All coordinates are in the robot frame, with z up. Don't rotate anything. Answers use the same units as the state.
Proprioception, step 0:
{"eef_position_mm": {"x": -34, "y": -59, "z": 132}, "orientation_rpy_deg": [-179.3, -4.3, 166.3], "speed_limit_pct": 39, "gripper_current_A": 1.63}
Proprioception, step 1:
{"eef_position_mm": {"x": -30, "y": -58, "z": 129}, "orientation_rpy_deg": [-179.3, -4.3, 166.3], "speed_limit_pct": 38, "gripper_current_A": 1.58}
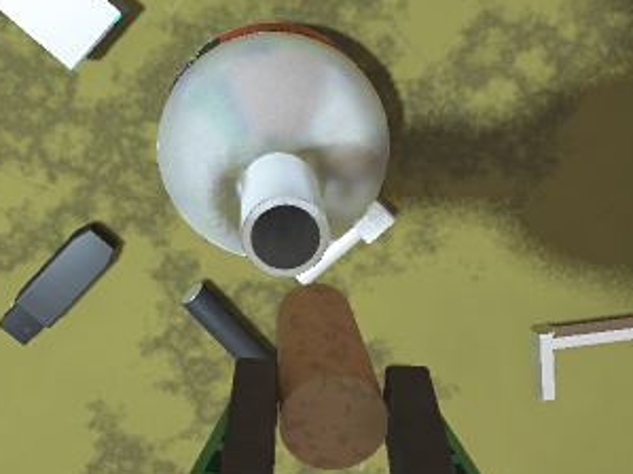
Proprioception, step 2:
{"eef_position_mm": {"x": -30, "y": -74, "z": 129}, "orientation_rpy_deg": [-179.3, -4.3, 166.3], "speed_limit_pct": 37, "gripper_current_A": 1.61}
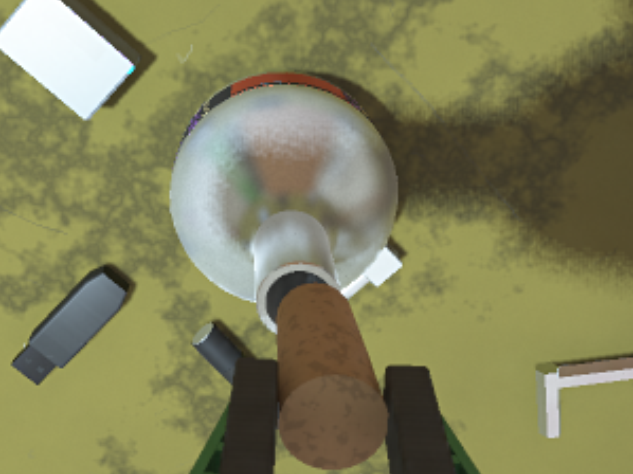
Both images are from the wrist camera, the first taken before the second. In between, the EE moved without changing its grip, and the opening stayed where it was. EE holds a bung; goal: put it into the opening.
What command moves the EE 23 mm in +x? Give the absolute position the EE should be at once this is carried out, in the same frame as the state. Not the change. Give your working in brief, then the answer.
Now at {"x": -30, "y": -74, "z": 129}
Move by {"x": 23, "y": 0, "z": 0}
x: -30 + 23 = -7
y: -74 + 0 = -74
z: 129 + 0 = 129
So: {"x": -7, "y": -74, "z": 129}
